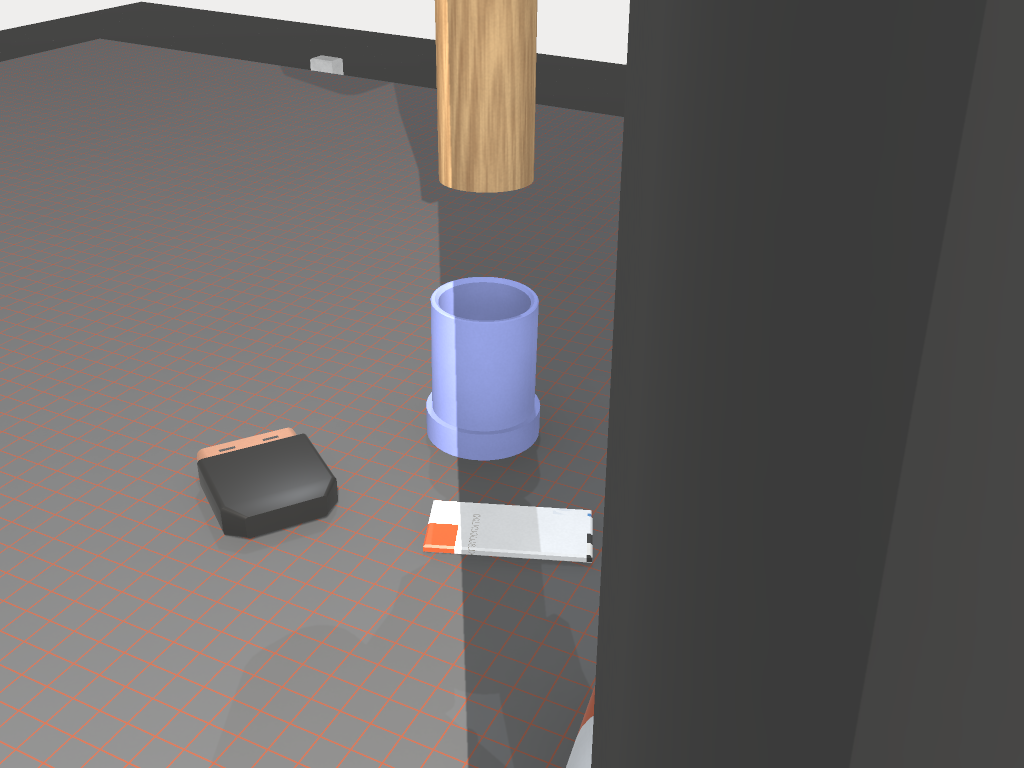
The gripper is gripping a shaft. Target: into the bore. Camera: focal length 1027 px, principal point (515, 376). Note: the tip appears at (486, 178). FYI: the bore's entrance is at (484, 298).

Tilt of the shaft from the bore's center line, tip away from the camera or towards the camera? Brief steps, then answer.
If it were straight, the shaft would be seen about 71° from end-on
It's seen about 74° from end-on
Its back end leans 74 - 71 = 3° away from the camera, so its tip points towards the camera
Answer: Towards
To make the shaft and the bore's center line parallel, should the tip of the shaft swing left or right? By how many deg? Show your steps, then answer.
Tip at (486, 178)
30 mm back along its center line: (486, 77)
If it were straight, that would be at (487, 78)
The difference has a component of 1.5 px left
At about 3.45 px/mm, that's 1.5 / 3.45 = 0.4 mm
Its back end leans asin(0.4 / 30) = 1° that way, so its tip points right
Answer: Left, 1°
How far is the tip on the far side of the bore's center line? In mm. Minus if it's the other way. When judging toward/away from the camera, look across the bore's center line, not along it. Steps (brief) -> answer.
Tip at (486, 178), bore at (484, 298)
Gap along the axis ≈ 40.1 mm
Pushed straight in, it lands at (484, 298)
Its miss has a component of 0.1 px away from the camera
Scale that way ≈ 1.32 px/mm
Offset = 0.1 / 1.32 = 0.1 mm
Answer: +0.1
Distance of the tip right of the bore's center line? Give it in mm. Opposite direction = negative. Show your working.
Tip at (486, 178), bore at (484, 298)
Gap along the axis ≈ 40.1 mm
Pushed straight in, it lands at (484, 298)
Its miss has a component of 0.1 px left
Scale that way ≈ 3.09 px/mm
Offset = 0.1 / 3.09 = 0.0 mm
Answer: 0.0
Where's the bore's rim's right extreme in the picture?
(531, 299)
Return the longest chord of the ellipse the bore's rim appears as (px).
93 px
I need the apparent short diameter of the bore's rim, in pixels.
40 px
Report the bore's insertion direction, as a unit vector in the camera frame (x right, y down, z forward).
[-0.03, 0.87, 0.49]
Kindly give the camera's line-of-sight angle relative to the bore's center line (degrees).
65°
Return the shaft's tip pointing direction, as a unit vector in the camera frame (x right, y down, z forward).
[-0.01, 0.89, 0.45]
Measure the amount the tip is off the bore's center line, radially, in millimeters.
0.0 mm
